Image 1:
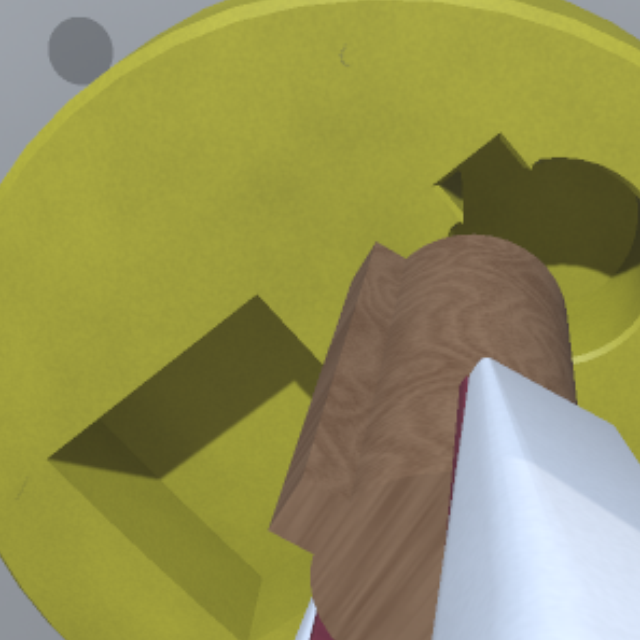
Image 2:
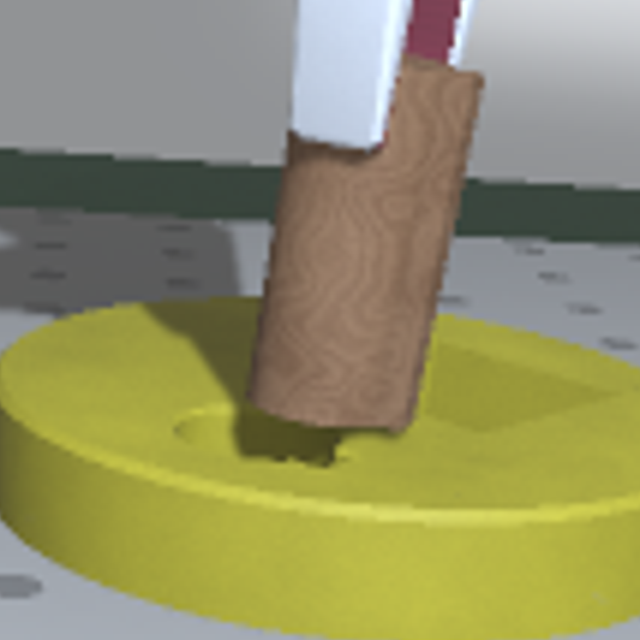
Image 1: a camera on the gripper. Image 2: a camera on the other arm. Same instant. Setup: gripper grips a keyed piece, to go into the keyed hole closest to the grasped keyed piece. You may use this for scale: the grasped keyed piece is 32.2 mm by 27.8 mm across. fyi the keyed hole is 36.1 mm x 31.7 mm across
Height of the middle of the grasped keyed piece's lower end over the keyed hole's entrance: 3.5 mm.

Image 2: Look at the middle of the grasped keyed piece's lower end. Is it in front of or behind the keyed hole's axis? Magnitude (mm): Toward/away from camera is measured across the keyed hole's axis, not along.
Behind, 9.8 mm

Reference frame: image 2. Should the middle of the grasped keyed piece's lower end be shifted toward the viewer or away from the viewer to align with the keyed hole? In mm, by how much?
Toward, 9.8 mm

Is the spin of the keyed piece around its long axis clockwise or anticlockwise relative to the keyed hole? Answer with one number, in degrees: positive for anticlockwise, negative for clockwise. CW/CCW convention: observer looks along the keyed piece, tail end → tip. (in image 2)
20.0

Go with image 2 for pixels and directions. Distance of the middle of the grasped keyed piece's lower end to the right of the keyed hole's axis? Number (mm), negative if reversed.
10.6

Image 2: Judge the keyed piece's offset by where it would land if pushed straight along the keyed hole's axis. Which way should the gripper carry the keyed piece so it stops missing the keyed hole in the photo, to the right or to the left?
It should carry it to the left.

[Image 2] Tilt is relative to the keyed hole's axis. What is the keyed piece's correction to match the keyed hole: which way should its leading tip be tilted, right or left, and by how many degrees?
Right, 3.0 degrees
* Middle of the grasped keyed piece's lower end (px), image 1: (472, 323)
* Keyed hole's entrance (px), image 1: (555, 265)
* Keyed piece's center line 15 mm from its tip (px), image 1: (469, 369)
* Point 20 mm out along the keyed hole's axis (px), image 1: (569, 320)
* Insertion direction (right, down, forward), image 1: [-0.02, -0.25, 0.97]
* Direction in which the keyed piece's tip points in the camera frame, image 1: [0.04, -0.25, 0.97]
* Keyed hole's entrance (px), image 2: (257, 432)
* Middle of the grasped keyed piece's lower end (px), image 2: (317, 404)
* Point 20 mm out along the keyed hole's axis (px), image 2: (269, 327)
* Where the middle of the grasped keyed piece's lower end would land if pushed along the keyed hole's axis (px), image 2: (315, 422)
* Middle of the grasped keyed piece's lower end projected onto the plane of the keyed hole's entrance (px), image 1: (471, 313)

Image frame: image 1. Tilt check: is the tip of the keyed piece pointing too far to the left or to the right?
right
